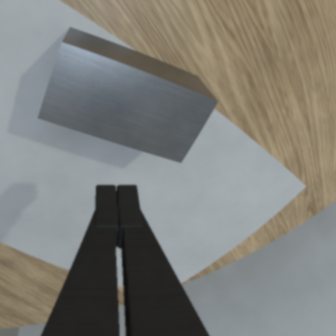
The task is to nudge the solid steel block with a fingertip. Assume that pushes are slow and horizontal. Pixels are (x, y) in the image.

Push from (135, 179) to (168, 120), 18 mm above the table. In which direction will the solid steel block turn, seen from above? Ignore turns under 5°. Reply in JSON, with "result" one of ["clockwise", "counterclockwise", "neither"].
{"result": "counterclockwise"}
